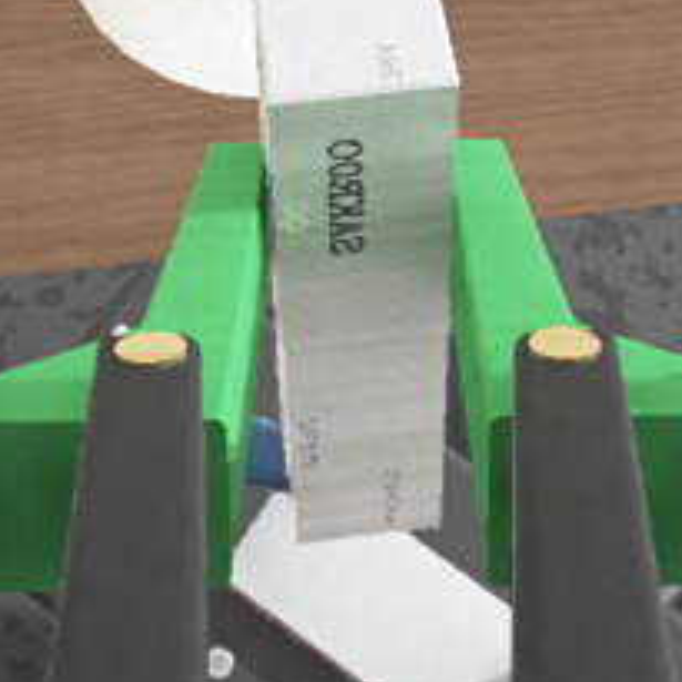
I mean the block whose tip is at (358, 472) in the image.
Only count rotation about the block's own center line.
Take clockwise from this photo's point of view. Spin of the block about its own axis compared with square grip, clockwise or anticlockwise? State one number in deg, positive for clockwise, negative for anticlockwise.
-7

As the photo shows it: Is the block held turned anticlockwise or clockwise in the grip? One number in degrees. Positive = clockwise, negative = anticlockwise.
-7
